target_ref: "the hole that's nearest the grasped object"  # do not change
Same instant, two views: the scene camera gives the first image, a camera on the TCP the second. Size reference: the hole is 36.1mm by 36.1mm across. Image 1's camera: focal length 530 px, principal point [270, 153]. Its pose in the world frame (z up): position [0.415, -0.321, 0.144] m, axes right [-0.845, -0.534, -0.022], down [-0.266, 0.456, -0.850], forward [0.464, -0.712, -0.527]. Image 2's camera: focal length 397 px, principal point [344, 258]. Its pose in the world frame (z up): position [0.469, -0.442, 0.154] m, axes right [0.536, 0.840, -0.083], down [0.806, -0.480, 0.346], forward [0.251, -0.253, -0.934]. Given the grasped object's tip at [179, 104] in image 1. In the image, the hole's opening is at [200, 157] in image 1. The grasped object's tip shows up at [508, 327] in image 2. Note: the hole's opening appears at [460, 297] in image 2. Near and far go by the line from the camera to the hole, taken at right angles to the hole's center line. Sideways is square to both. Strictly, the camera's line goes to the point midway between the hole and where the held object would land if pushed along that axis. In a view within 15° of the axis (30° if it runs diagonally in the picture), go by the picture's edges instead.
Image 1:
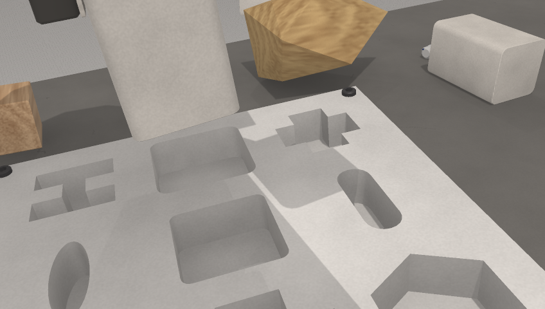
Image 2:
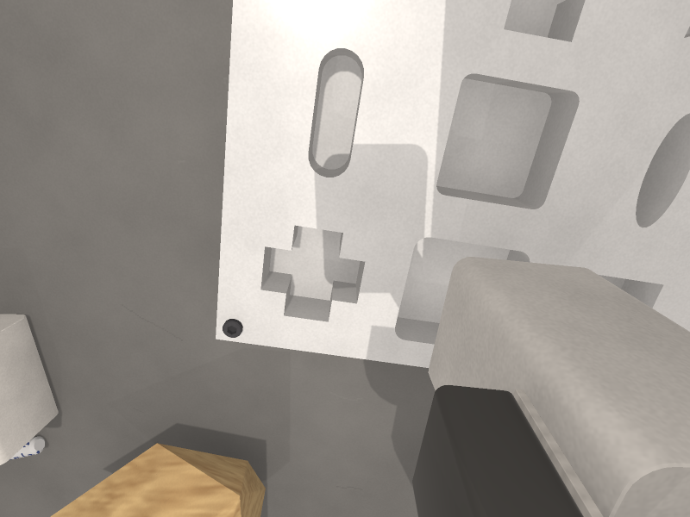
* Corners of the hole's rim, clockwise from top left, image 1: [149, 144], [236, 124], [258, 170], [158, 195]
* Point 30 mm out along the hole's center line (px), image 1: [185, 85]
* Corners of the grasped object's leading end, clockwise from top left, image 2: [455, 254], [599, 268], [552, 389], [425, 380]
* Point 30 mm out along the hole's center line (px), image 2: [493, 353]
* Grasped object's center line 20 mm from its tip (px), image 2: [551, 379]
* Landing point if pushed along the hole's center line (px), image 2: [475, 283]
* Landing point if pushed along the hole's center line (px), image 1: [193, 166]
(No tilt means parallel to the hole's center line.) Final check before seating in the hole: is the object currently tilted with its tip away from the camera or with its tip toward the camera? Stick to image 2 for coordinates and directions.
It is tilted with its tip 2.2° toward the camera.
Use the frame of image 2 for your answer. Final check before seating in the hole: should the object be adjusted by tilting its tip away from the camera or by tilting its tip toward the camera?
It should be adjusted by tilting its tip 2.2° away from the camera.
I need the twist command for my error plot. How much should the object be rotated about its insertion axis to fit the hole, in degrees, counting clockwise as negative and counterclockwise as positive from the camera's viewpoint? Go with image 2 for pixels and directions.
-2.2°
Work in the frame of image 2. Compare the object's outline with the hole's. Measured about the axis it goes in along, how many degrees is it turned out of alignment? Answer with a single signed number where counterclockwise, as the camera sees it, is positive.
+2.2 degrees
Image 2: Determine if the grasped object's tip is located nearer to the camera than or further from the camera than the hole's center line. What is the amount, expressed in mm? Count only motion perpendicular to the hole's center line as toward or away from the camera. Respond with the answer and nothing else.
1.5 mm nearer
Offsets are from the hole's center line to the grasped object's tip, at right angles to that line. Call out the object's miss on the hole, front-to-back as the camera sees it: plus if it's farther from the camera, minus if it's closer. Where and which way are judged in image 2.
-1.5 mm
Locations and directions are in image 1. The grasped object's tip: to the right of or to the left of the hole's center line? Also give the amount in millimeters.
3.3 mm left
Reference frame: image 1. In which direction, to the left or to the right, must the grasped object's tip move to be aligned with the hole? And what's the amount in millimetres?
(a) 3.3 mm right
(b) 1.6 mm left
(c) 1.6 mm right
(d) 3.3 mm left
a
